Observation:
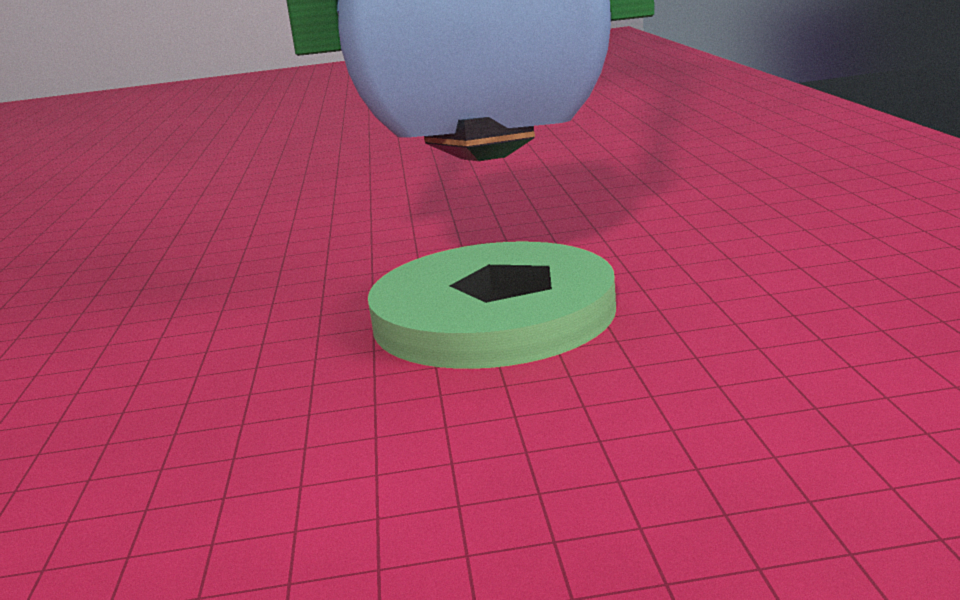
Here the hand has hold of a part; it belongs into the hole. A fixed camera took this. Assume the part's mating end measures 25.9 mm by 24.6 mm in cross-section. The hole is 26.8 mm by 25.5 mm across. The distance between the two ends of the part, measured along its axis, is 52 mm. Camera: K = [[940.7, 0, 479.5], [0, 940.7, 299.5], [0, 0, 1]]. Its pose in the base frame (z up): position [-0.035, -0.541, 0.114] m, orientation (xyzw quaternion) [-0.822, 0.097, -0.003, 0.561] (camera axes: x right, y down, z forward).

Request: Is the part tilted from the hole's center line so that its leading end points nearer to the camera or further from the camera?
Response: Nearer

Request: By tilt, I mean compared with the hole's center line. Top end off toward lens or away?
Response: away

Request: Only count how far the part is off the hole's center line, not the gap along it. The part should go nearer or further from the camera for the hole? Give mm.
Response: Further, 3.5 mm.

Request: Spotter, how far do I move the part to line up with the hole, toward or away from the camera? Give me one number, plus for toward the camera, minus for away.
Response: -3.5 mm

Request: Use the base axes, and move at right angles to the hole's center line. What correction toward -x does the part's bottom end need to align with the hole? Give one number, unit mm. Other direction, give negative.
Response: -2.0

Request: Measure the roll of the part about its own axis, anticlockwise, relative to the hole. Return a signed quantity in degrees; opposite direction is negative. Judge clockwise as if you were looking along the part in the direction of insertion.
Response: 4.3

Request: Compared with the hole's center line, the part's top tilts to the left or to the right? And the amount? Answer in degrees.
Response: Right, 0.9°

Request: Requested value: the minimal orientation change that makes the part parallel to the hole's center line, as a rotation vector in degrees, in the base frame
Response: [4, -2, 0]

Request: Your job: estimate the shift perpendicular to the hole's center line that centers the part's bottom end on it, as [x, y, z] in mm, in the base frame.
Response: [2.0, 3.3, 0.0]

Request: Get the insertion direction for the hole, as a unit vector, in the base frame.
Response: [0.00, 0.00, -1.00]

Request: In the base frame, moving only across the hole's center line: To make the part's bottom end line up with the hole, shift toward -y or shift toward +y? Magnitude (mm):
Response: +y, 3.3 mm

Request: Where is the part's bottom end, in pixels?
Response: (485, 157)

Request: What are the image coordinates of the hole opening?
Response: (504, 281)

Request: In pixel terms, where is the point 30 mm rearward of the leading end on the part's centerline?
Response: (473, 22)

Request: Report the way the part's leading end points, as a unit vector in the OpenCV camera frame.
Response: [0.09, 0.95, 0.30]

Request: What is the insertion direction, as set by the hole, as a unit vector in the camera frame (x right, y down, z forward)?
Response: [0.10, 0.92, 0.37]

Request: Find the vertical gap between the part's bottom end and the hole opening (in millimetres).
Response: 32.3 mm

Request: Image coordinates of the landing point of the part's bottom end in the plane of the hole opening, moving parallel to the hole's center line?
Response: (499, 286)

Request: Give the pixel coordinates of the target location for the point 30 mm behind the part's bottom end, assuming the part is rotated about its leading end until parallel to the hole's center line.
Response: (471, 23)
